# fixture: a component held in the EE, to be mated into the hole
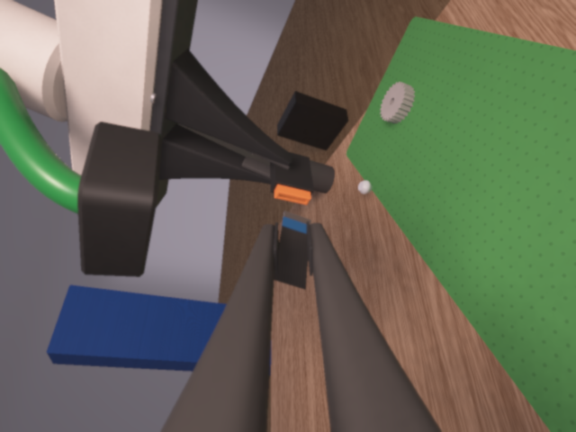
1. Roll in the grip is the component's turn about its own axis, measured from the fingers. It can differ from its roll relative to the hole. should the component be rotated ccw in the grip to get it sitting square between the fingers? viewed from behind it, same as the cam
yes
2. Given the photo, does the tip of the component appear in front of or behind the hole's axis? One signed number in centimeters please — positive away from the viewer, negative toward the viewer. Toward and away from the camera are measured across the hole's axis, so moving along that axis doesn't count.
-0.09
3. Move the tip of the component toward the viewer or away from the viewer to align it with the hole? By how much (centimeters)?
away, 0.09 cm
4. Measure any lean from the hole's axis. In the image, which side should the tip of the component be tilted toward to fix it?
Left
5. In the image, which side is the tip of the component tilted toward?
Right
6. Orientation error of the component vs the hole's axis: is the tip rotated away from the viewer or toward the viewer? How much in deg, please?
away, 6 deg
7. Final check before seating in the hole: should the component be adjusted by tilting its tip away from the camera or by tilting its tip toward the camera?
It should be adjusted by tilting its tip 6° toward the camera.
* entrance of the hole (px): (292, 198)
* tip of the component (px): (297, 216)
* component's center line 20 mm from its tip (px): (294, 247)
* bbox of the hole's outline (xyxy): [278, 194, 306, 203]
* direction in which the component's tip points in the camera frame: [0.10, -0.68, 0.72]
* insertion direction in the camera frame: [-0.05, -0.75, 0.66]
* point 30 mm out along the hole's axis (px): (296, 246)
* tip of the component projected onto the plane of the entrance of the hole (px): (296, 197)
